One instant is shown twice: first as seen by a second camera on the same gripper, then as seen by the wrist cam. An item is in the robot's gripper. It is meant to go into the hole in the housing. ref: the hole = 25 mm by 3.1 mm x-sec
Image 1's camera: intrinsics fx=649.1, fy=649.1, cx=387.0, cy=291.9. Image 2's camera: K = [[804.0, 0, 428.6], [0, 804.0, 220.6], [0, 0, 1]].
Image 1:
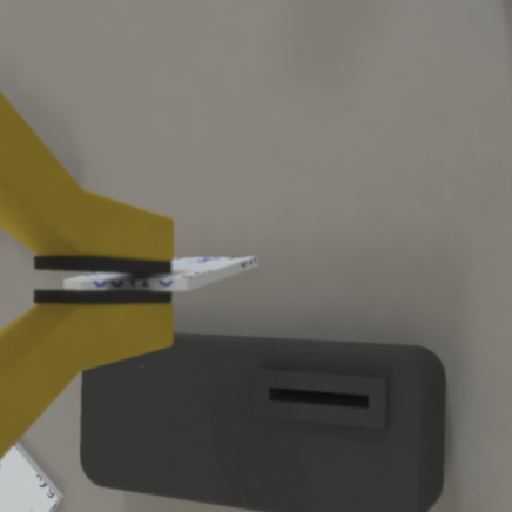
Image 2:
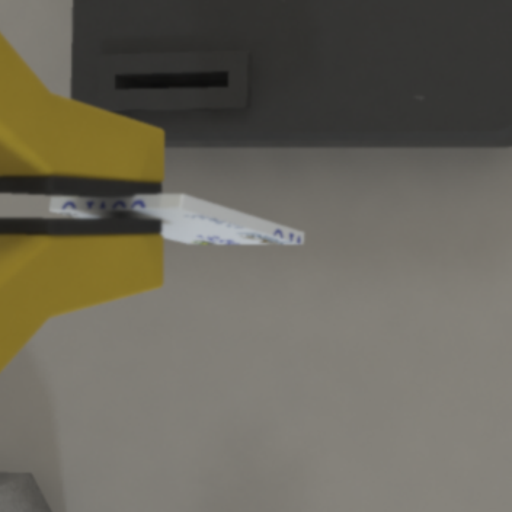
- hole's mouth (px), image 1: [317, 397]
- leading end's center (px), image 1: [207, 261]
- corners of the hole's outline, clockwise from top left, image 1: [269, 387], [368, 395], [368, 409], [268, 400]
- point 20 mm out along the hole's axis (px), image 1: [273, 413]
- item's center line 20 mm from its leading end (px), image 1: [160, 275]
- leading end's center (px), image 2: [245, 238]
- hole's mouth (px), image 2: [170, 80]
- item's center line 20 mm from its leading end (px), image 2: [169, 218]
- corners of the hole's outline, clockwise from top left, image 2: [115, 73], [228, 71], [228, 87], [114, 89]
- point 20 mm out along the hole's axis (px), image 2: [106, 60]
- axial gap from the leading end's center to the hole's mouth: 0.011 m
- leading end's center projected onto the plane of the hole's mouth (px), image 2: [272, 237]
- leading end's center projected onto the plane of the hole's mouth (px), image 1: [235, 264]
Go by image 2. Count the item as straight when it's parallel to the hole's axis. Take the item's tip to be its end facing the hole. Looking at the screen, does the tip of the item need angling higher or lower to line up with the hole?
Higher
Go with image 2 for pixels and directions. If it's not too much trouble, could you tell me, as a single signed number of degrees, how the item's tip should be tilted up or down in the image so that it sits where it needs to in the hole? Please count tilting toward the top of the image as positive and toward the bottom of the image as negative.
+9°
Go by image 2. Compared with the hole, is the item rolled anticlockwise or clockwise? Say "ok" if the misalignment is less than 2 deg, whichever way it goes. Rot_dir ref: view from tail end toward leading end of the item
ok
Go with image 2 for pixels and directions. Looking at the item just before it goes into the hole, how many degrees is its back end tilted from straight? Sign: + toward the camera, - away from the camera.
-10°
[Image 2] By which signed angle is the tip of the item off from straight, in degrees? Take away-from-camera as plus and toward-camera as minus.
-10°
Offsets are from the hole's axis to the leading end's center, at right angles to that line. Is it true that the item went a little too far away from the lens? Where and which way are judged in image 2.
No
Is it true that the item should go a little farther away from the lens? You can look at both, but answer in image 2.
Yes
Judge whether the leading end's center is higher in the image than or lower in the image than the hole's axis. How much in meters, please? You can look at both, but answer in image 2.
0.027 m lower
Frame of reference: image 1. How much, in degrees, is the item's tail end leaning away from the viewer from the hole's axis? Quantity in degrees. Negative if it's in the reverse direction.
-7
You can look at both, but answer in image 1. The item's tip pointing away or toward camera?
away
